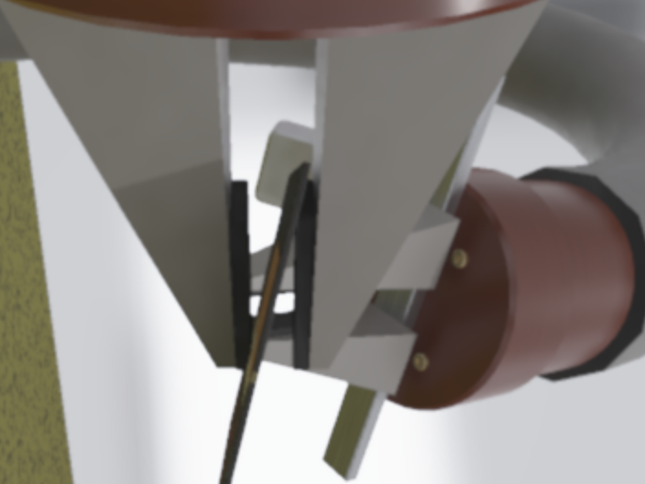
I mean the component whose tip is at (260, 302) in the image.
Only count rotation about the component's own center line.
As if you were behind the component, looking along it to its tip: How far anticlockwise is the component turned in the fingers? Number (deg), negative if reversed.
-14
